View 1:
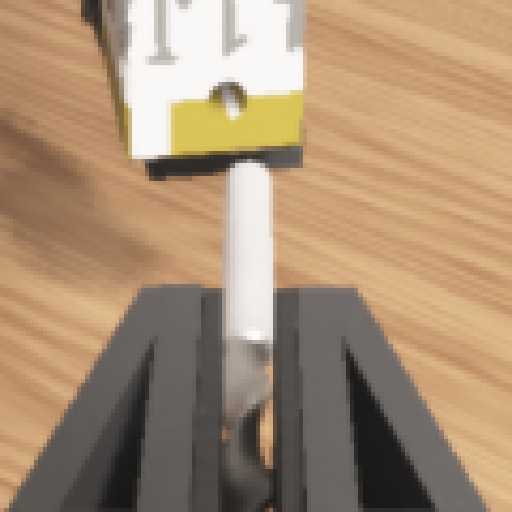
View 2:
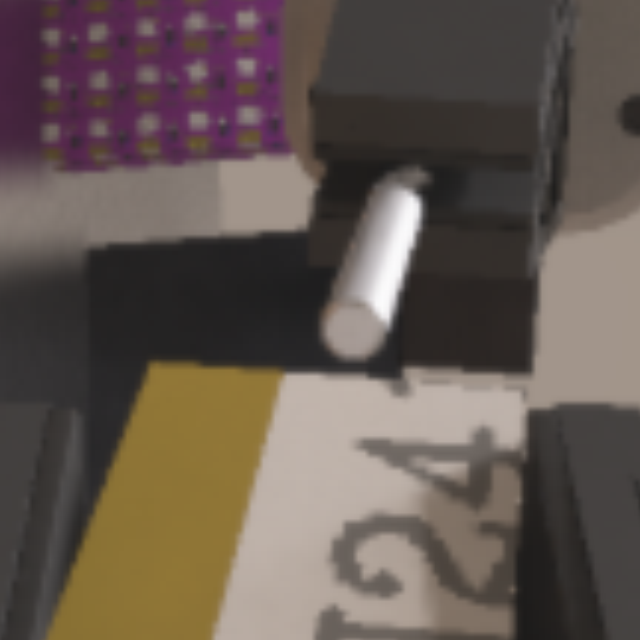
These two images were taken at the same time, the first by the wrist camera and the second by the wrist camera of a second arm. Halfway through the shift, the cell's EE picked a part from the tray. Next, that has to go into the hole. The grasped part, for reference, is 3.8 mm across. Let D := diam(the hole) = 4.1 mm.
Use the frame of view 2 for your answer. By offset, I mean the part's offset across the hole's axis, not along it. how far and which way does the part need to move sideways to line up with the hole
1.8 mm left
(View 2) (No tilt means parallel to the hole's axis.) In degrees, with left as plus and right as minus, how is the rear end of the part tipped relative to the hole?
-3°
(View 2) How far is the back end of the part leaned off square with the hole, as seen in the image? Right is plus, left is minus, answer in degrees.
3°
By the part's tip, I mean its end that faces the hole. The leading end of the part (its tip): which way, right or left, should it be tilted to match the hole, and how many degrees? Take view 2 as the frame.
Right, 3°
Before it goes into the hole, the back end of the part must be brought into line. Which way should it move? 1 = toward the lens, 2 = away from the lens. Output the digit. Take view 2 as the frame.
1
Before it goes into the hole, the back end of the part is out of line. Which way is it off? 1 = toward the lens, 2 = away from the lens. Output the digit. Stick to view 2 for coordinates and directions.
2
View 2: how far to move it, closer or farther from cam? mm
closer, 1.1 mm
